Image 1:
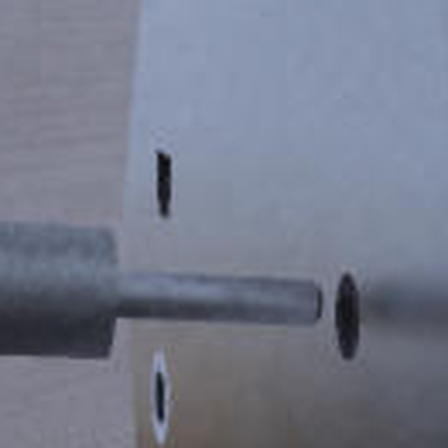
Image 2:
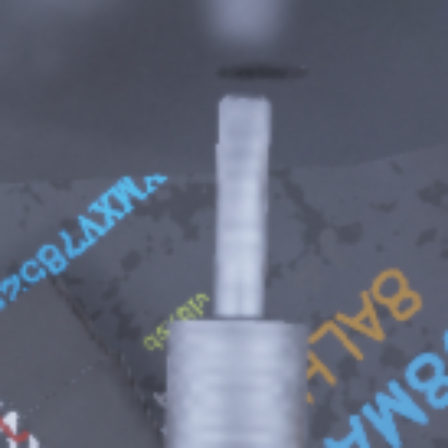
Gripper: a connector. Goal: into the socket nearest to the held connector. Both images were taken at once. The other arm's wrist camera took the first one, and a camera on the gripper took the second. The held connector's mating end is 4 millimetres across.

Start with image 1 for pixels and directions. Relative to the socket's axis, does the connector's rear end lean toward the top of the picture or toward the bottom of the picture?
up

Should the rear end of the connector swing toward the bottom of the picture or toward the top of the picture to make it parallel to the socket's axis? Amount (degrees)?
3 degrees down

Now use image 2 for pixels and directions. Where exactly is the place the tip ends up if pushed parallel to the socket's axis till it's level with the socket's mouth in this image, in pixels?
(244, 70)

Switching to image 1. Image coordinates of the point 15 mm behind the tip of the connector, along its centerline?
(143, 295)

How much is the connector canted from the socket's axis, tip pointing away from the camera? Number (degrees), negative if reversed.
-1

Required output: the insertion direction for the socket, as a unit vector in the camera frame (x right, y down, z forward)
[0.97, -0.04, 0.25]

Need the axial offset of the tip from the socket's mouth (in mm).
2

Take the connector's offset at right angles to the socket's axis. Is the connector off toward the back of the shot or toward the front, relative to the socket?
Toward the back

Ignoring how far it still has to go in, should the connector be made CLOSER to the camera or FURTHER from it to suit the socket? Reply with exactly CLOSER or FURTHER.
CLOSER

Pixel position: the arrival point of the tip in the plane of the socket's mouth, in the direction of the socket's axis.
(343, 303)

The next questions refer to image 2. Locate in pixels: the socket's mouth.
(262, 72)

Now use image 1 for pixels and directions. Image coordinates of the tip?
(318, 303)

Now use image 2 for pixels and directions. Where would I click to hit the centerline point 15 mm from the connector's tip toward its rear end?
(239, 286)

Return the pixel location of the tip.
(244, 97)

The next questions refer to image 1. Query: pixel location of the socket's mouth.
(347, 316)
